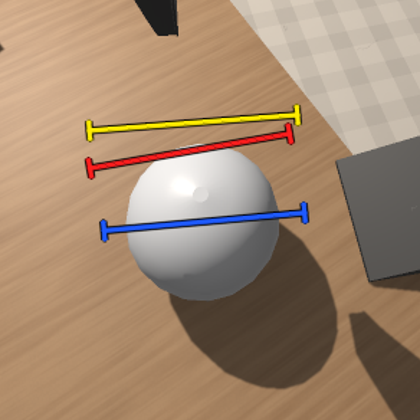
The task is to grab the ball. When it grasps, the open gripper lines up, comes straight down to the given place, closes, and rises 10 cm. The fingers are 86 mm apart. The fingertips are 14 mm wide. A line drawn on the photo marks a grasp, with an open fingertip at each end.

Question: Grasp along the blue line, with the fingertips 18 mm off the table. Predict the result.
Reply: It's held firmly, and lifts cleanly.
